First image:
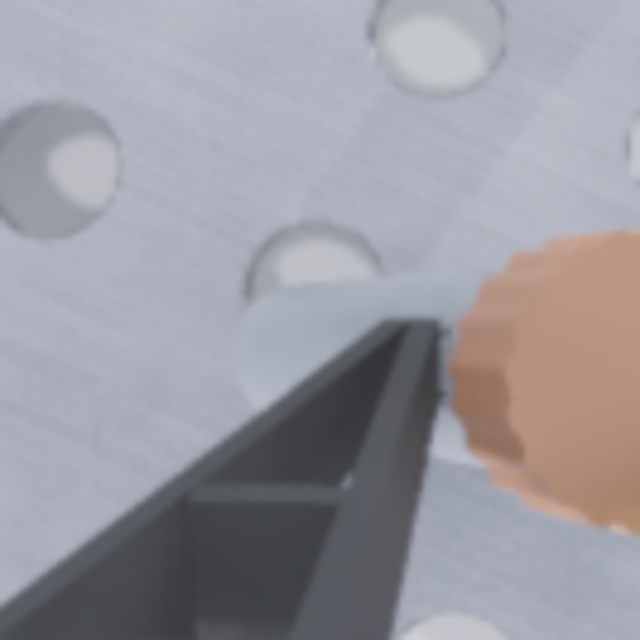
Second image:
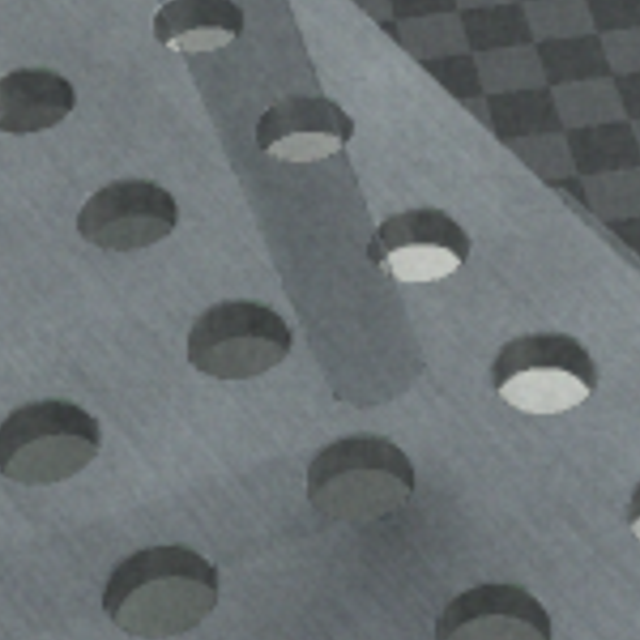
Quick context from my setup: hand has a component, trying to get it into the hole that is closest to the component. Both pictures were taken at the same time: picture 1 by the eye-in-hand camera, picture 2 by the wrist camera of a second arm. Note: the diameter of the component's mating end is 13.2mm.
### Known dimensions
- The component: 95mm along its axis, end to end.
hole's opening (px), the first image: [312, 288]
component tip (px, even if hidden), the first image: [298, 351]
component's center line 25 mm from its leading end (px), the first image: [357, 356]
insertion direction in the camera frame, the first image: [-0.06, 0.17, 0.98]
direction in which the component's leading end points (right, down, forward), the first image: [-0.35, 0.14, 0.93]
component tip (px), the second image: [378, 375]
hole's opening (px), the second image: [359, 476]
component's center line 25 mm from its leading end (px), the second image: [313, 219]
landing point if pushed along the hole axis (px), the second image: [385, 441]
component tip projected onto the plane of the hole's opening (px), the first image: [311, 352]
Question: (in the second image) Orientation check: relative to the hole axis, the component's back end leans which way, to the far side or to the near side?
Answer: far side
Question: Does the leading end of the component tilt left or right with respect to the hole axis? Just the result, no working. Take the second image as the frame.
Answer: right
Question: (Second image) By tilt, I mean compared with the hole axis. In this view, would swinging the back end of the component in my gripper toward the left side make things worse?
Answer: Yes
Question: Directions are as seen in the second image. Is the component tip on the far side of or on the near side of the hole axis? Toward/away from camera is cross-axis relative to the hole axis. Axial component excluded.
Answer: far side
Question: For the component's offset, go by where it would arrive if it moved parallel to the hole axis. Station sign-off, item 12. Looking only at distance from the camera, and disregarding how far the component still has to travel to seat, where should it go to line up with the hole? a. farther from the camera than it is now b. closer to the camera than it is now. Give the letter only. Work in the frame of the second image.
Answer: b
